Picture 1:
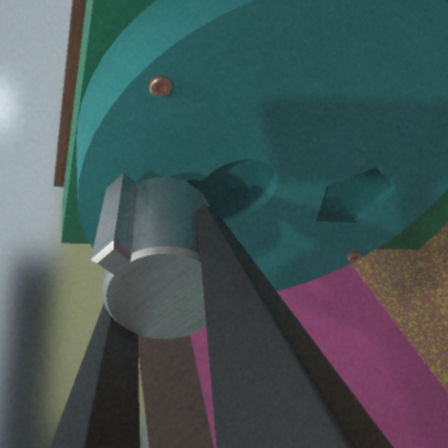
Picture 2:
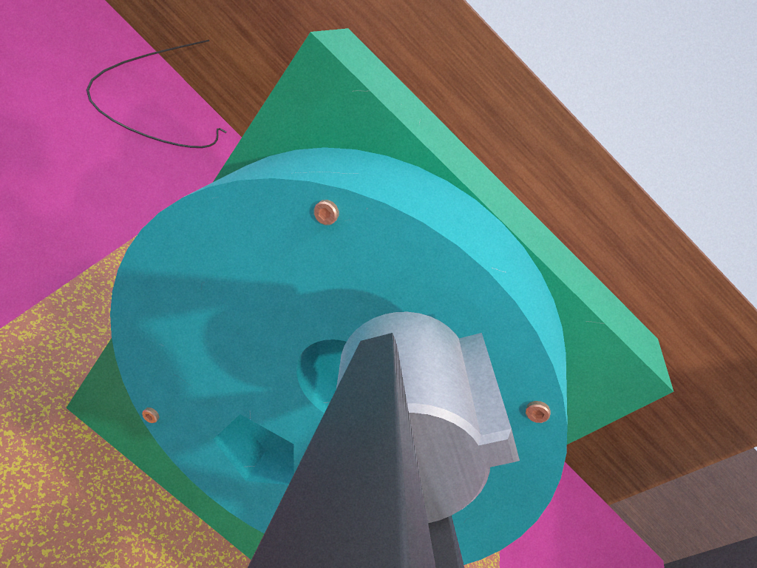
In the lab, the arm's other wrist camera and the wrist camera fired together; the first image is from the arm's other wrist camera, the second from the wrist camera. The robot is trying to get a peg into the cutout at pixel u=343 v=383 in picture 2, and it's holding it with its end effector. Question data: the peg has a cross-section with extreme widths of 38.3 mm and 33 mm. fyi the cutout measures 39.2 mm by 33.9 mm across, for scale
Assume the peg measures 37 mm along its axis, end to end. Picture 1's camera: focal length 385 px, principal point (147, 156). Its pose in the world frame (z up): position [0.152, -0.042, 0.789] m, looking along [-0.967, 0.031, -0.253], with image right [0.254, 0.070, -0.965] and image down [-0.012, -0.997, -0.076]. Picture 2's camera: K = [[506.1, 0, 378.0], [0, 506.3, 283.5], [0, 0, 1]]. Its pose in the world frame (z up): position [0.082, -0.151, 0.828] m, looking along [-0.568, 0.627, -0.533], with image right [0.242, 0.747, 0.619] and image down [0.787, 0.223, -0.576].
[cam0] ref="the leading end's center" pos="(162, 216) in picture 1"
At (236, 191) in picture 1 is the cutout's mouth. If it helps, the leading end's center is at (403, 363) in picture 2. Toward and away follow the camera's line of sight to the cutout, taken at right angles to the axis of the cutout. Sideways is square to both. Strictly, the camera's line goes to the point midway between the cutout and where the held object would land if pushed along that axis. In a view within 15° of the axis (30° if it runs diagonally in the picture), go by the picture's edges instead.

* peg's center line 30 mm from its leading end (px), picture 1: (164, 280)
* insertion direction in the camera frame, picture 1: [-0.15, -0.64, 0.76]
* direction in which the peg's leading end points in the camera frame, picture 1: [0.02, -0.45, 0.89]
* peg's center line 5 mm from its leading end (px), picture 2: (403, 375)
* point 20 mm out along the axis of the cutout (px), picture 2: (319, 425)
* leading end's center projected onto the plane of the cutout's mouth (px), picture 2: (417, 330)
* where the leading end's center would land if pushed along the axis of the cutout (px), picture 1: (154, 183)
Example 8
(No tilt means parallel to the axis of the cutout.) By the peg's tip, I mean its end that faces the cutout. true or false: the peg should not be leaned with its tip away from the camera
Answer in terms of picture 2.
true
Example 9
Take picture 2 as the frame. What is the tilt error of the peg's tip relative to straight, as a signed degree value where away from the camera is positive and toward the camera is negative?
+8.1°
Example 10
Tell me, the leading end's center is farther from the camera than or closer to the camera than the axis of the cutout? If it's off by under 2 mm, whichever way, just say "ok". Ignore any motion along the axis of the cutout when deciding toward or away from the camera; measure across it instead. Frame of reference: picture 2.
closer
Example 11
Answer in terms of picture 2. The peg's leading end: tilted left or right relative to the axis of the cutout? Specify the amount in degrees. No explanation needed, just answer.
left, 14.4°
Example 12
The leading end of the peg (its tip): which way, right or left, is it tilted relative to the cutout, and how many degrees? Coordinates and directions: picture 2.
Left, 14.4°
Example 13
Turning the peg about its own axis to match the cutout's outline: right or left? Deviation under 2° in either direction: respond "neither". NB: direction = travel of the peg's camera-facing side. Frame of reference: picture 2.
left
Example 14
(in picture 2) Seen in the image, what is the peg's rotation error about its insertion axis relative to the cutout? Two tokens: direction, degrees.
clockwise 31.8
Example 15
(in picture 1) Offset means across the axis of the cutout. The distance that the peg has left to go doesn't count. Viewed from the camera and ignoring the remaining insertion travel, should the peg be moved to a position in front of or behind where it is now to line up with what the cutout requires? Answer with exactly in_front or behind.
behind
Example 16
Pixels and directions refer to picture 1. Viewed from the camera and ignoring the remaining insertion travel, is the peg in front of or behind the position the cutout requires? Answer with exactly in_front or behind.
in_front
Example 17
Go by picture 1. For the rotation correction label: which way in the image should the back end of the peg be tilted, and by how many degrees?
Right, 4.6°
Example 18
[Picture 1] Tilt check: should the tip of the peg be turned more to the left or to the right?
left
